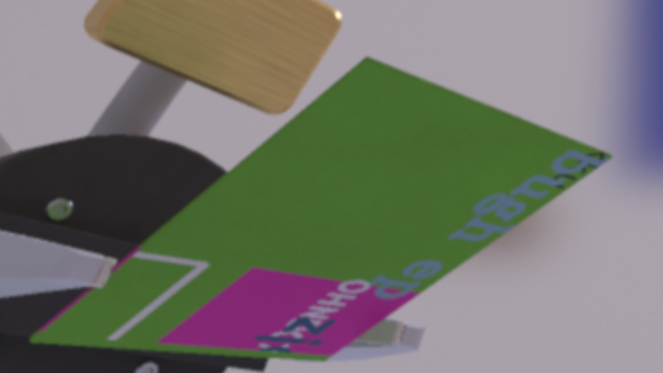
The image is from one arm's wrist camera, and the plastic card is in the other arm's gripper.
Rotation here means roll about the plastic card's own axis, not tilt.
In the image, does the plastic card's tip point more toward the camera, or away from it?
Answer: toward
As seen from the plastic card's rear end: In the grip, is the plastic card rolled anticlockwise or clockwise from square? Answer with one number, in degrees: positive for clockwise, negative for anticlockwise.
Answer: +5
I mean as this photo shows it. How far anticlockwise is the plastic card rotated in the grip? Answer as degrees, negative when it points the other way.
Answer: +5
